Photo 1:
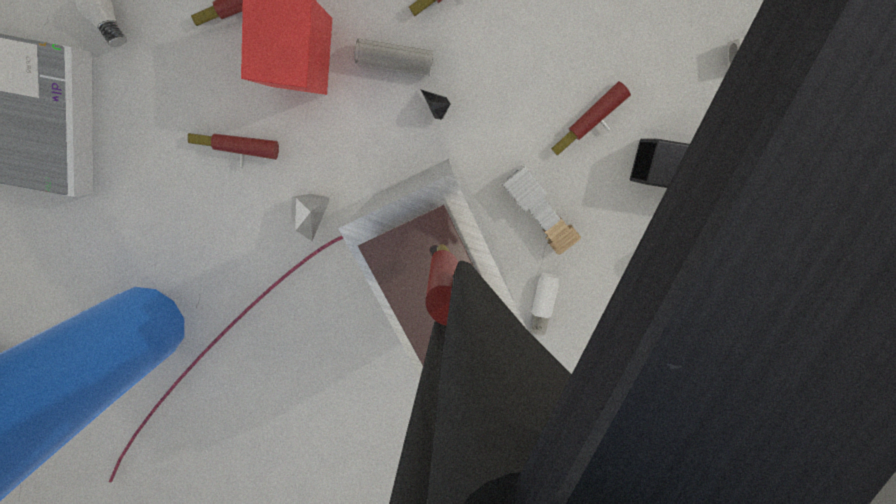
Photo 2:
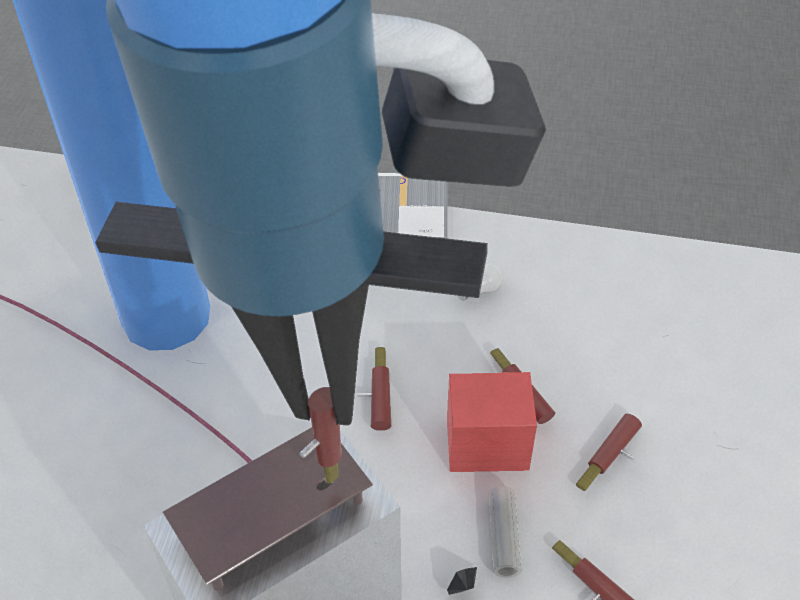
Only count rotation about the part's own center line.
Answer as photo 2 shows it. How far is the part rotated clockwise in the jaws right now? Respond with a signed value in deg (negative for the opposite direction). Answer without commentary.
+30
